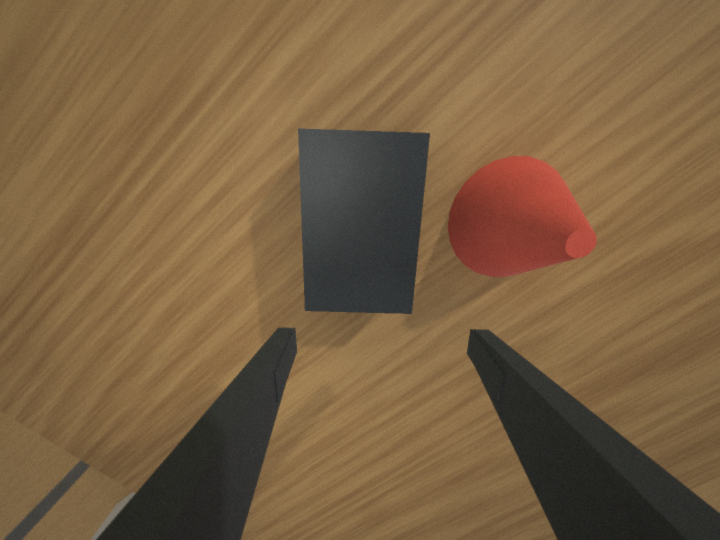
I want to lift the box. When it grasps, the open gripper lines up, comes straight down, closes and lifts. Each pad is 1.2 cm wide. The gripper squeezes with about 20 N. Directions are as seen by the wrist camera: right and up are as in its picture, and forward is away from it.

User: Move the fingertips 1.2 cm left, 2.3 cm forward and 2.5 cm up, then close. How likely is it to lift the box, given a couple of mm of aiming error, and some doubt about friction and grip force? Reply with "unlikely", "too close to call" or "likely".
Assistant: unlikely
